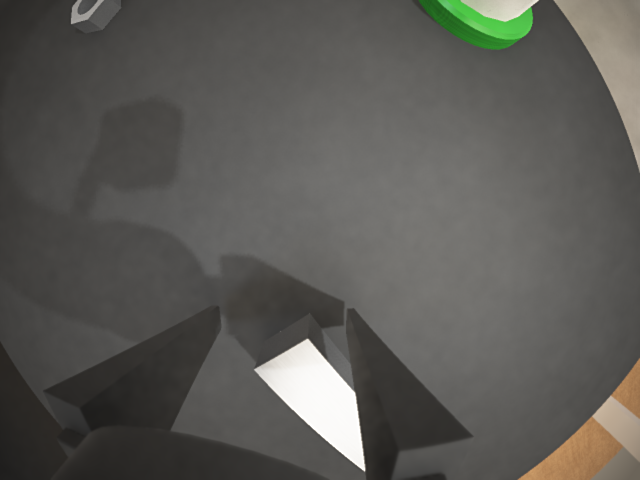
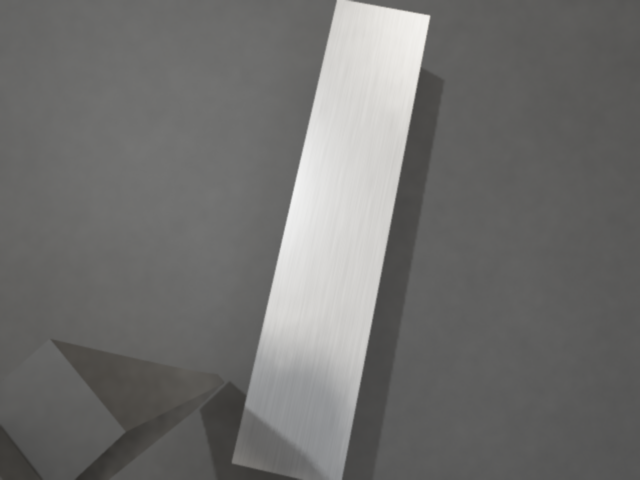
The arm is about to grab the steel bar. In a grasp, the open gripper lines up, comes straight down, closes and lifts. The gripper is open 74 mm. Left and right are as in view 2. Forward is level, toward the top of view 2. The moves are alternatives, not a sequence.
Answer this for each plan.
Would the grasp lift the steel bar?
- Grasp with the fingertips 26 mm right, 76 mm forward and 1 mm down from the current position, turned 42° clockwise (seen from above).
No
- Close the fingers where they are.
No
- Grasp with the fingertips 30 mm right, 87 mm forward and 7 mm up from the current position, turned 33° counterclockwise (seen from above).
Yes
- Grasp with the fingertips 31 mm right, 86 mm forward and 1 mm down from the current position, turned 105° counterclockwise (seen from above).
No
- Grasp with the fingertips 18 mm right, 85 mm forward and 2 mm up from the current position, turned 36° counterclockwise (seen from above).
Yes
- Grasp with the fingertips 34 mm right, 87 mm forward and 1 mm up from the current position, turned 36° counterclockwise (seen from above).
Yes
